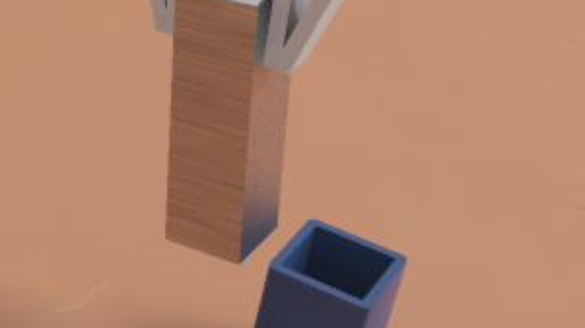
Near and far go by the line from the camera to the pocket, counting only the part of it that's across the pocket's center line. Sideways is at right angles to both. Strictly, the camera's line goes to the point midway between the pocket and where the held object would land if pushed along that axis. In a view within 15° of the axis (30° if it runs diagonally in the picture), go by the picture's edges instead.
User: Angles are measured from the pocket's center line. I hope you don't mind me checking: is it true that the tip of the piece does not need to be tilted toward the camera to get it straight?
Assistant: Yes
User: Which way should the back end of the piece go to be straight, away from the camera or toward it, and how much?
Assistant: Toward the camera, 2 degrees.
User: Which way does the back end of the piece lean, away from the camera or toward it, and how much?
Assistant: Away from the camera, 2 degrees.
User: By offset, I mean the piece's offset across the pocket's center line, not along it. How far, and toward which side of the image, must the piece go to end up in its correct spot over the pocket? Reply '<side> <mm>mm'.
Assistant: right 21mm
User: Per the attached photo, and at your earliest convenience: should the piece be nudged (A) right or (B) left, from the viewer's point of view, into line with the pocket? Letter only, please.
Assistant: A
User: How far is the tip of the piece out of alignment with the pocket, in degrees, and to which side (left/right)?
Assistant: 7 degrees, right
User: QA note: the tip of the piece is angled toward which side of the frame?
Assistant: Right
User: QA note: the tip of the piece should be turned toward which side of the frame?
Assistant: Left
